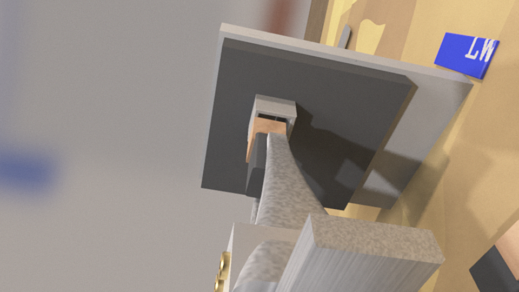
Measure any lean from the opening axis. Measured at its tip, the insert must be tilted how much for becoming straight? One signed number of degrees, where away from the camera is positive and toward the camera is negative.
+3°
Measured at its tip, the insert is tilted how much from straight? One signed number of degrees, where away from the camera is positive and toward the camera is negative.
-3°
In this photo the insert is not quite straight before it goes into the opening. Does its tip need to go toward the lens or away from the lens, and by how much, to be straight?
Away from the lens, 3°
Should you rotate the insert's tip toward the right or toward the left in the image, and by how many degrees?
Toward the left, 2°
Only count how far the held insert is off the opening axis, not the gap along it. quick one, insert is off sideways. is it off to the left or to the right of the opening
to the left
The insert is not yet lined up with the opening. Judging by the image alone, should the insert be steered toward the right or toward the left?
Toward the right
